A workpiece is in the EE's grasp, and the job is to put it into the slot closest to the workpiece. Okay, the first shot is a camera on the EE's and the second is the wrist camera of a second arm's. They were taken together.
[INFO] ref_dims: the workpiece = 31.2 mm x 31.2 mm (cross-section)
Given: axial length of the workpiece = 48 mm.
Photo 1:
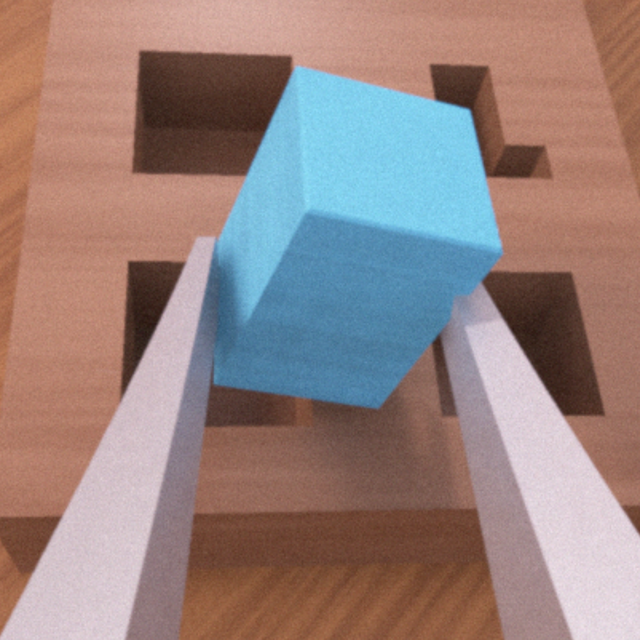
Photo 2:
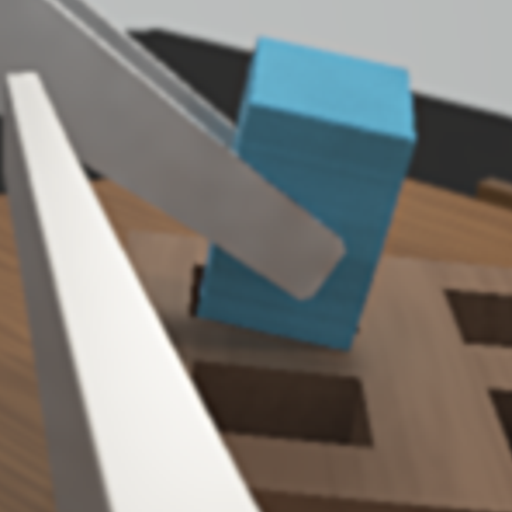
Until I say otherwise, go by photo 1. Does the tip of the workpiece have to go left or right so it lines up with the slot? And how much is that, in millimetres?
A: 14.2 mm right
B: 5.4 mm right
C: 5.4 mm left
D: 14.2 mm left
D
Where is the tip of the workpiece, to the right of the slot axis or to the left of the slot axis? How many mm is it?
Right, 14.2 mm
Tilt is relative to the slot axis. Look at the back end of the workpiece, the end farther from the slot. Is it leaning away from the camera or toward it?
Away
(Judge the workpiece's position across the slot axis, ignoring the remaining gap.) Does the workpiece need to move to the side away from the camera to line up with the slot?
No
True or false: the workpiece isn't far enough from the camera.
False
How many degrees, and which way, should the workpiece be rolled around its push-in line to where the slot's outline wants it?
2° counterclockwise.
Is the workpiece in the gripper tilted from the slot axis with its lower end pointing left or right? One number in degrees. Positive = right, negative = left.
-14
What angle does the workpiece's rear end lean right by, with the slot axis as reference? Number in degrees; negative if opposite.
14
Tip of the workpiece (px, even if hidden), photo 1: x=293, y=326
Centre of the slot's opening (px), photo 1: x=217, y=340
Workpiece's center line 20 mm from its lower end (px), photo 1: x=332, y=262
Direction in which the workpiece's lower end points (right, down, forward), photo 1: [-0.34, 0.60, 0.72]
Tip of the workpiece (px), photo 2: x=277, y=292
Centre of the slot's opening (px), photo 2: x=272, y=296
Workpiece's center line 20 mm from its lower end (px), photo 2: x=300, y=209
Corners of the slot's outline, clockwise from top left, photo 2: x=193, y=263, x=348, y=279, x=360, y=333, x=188, y=315
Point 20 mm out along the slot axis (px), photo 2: x=283, y=206
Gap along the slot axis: 5.7 mm
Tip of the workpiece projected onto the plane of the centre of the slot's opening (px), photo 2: x=273, y=319
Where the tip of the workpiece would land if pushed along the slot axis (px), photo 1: x=291, y=340
